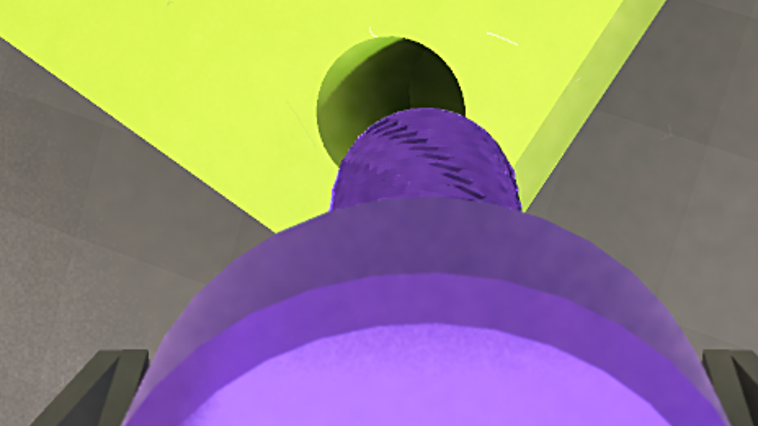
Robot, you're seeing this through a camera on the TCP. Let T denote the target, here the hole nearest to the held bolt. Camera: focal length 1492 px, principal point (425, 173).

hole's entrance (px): (390, 114)
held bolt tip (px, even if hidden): (425, 193)
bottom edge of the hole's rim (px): (390, 191)
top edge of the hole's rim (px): (389, 36)
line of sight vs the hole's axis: 17°
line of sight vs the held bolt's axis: 16°
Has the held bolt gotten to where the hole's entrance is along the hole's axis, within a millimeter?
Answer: no
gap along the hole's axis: 38.4 mm
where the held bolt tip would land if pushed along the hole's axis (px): (498, 157)
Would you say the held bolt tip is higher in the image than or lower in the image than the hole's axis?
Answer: lower
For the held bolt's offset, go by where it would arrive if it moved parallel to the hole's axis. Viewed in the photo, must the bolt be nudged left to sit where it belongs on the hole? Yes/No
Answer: Yes
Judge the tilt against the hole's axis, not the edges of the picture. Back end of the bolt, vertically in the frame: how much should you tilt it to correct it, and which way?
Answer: 8°, up
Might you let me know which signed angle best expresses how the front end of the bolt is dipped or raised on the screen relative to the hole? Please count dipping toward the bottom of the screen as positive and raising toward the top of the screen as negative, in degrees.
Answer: -8°
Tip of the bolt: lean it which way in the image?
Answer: Right
